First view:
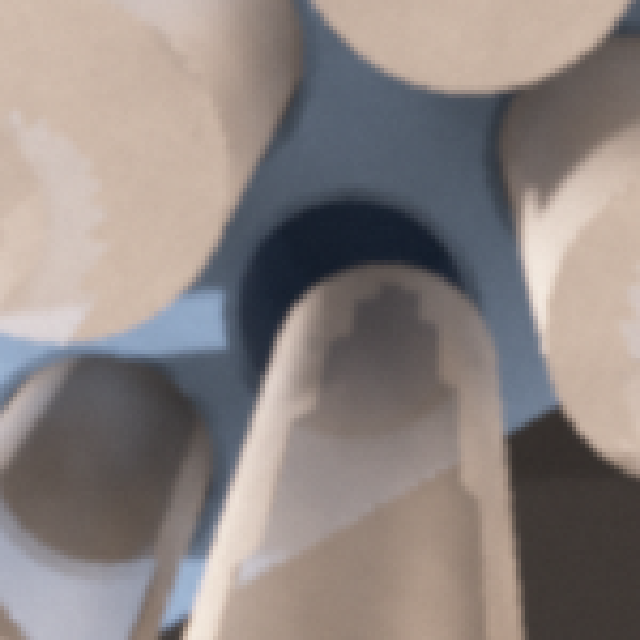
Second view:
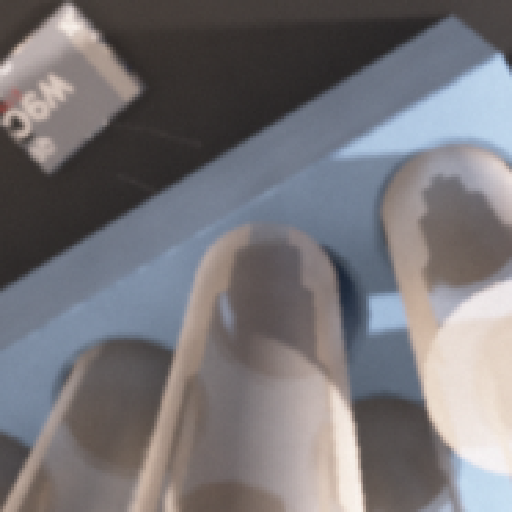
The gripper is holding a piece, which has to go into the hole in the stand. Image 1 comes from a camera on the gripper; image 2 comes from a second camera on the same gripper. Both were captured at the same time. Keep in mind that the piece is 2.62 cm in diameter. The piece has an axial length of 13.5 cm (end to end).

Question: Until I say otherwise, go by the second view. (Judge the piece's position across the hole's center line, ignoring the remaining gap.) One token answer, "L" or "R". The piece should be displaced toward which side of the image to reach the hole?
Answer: R
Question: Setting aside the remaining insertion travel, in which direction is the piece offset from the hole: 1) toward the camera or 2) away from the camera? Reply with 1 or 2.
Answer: 1
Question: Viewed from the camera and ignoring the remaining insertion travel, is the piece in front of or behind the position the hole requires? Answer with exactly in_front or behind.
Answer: in_front
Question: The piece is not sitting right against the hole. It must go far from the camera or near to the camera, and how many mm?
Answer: Far from the camera, by 5.7 mm.
